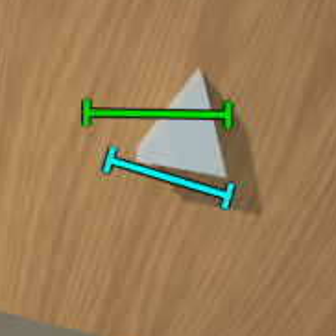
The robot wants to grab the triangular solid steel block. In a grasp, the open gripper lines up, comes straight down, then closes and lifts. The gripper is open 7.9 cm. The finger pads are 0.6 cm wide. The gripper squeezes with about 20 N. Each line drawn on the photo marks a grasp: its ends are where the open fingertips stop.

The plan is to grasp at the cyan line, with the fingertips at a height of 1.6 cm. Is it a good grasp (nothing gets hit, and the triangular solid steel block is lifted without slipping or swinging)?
No.
